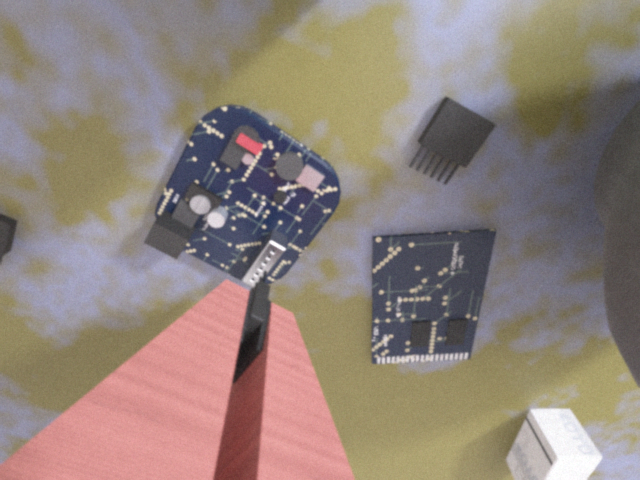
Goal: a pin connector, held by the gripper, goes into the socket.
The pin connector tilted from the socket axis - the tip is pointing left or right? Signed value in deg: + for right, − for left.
0

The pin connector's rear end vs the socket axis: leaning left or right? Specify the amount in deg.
0 degrees

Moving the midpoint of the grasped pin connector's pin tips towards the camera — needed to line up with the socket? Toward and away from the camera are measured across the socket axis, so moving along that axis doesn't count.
Yes

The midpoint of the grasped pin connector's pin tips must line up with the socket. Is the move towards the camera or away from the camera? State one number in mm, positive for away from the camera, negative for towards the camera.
-2.9
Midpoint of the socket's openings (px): [262, 266]
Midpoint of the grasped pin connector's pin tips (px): [254, 286]
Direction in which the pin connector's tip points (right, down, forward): [-0.01, -0.49, 0.87]
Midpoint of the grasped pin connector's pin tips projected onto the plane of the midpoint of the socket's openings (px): [257, 272]
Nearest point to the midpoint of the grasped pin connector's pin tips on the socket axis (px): [259, 279]
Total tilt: 0 degrees
